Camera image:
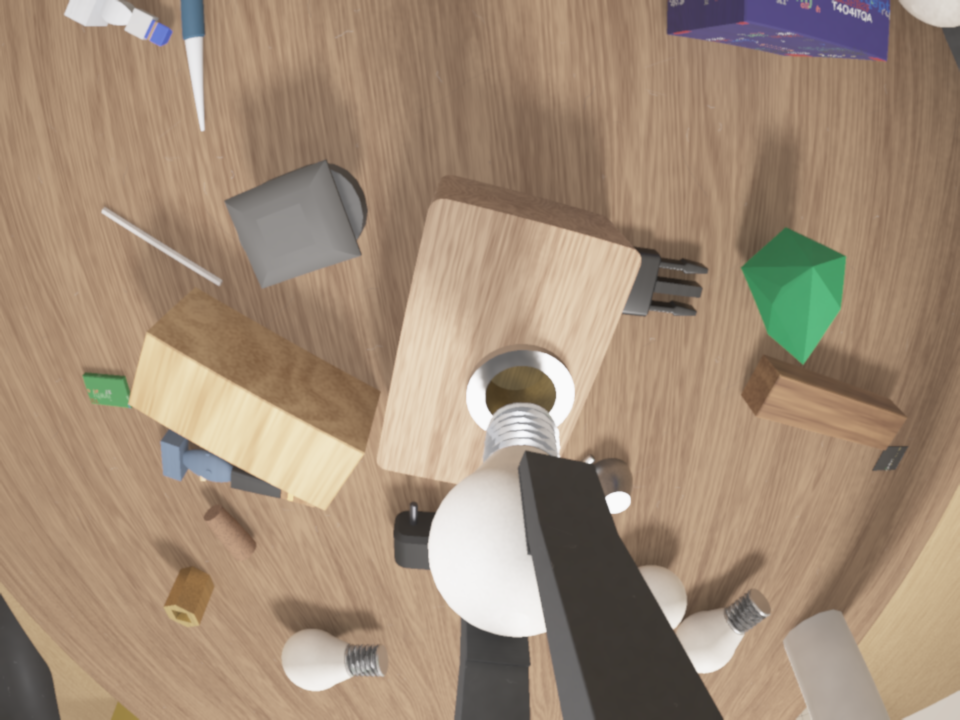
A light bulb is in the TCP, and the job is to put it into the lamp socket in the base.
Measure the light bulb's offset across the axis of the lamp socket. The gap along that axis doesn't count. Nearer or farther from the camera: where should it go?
nearer
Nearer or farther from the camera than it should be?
farther
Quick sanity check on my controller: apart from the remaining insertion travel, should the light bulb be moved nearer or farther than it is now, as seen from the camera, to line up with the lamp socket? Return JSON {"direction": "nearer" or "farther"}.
{"direction": "nearer"}
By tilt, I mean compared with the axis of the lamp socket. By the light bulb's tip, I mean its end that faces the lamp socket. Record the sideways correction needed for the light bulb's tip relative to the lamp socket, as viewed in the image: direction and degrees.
Left, 5°
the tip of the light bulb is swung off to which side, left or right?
right
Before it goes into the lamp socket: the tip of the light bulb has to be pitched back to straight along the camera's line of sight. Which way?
Toward the lens
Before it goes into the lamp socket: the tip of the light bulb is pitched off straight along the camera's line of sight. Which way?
Away from the lens
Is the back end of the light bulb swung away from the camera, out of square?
No
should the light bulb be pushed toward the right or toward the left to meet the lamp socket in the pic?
toward the right
